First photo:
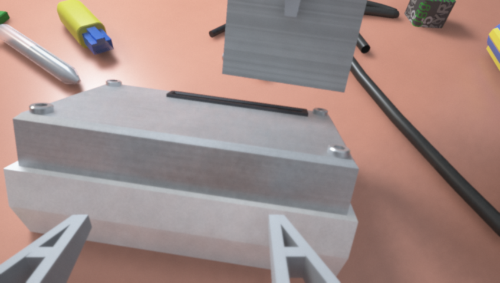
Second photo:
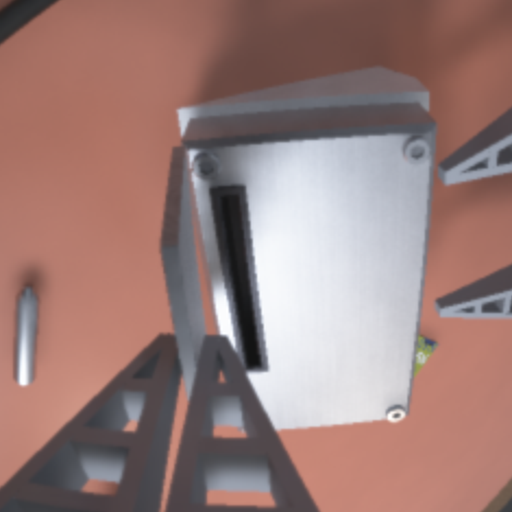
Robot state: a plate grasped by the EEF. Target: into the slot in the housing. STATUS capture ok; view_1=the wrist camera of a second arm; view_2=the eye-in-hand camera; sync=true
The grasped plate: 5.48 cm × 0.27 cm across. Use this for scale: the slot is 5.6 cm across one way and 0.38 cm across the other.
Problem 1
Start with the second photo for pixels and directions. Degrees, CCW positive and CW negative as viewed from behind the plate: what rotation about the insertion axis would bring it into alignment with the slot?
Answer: 4°
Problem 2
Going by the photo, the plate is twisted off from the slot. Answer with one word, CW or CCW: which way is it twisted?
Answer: CW
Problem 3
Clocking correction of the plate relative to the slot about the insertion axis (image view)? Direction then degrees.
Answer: CCW 4 deg
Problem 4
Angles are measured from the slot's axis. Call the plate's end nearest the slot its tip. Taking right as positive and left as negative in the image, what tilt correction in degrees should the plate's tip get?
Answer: 6°
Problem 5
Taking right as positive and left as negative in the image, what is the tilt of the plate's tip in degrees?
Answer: -6°
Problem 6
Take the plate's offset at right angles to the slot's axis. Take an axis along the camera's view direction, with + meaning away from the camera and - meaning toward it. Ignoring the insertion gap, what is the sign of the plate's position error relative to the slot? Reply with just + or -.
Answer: -
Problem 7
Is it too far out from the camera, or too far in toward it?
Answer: Too far in toward the camera, 15 mm.
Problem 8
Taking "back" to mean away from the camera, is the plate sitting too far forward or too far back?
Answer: too far forward
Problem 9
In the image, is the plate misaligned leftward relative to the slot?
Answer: Yes
